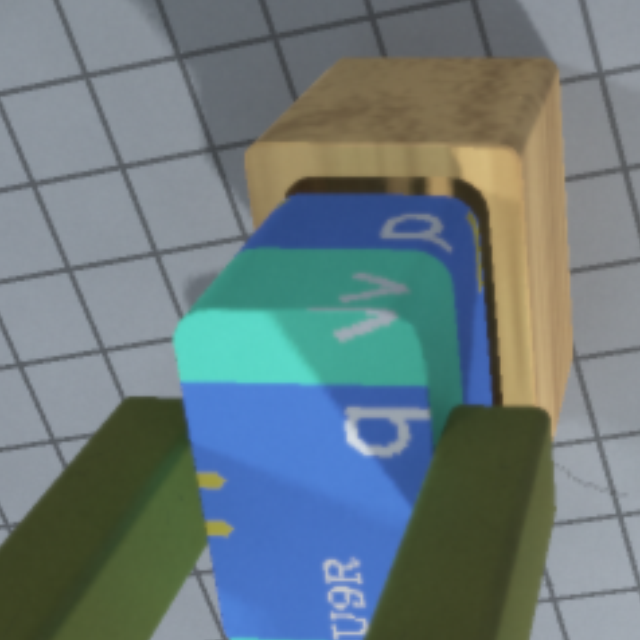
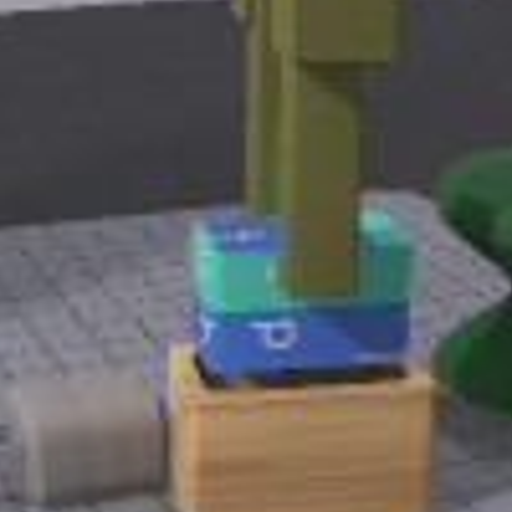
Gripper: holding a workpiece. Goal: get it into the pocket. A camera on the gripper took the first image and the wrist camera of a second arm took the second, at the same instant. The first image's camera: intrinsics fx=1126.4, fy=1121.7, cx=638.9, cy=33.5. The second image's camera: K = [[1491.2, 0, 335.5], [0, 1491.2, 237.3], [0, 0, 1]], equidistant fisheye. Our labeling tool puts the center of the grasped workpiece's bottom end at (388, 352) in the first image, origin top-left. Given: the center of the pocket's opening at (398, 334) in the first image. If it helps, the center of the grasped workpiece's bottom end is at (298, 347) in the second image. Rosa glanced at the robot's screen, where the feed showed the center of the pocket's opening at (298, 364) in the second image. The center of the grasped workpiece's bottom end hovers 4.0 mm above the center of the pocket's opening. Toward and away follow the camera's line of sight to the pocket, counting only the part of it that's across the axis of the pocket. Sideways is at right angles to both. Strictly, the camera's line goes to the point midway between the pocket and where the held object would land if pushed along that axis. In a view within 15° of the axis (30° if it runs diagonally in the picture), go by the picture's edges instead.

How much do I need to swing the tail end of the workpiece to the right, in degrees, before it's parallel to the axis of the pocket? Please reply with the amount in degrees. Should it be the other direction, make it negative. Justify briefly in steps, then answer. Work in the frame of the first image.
Leading end at (388, 352)
20 mm back along its center line: (336, 458)
If it were straight, that would be at (335, 458)
The difference has a component of 0.6 px to the right
At about 9.29 px/mm, that's 0.6 / 9.29 = 0.1 mm
Its tail end leans asin(0.1 / 20) = 0° that way
Final answer: 0

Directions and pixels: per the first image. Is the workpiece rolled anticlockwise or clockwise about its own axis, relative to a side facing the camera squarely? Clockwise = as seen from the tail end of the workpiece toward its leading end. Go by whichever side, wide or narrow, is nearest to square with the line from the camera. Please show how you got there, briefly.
Across its leading end, its midline runs from (290, 350) to (488, 354)
Square to the camera, that would run from (296, 309) to (480, 394)
So it's rolled about 28° anticlockwise
Final answer: Anticlockwise

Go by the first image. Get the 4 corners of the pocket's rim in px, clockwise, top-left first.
(278, 175), (486, 177), (508, 481), (318, 475)

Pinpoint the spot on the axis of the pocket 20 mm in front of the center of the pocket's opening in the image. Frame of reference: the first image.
(348, 434)

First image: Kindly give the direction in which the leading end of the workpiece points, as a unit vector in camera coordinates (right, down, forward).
[0.07, -0.30, 0.95]

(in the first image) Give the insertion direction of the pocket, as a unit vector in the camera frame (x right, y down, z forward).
[0.07, -0.30, 0.95]

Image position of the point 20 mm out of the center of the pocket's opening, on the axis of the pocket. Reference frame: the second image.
(300, 276)

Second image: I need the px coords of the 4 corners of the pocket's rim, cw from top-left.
(188, 349), (381, 338), (413, 380), (206, 394)

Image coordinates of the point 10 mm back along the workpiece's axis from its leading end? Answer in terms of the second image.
(299, 303)

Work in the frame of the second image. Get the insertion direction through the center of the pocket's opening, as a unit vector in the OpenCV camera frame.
[-0.02, 0.96, 0.28]

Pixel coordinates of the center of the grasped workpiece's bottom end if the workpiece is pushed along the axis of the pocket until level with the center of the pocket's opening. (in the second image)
(298, 364)

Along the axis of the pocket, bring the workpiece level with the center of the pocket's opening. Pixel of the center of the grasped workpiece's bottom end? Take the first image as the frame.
(397, 334)

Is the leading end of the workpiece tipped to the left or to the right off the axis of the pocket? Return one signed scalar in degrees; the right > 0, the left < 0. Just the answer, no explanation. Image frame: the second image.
0
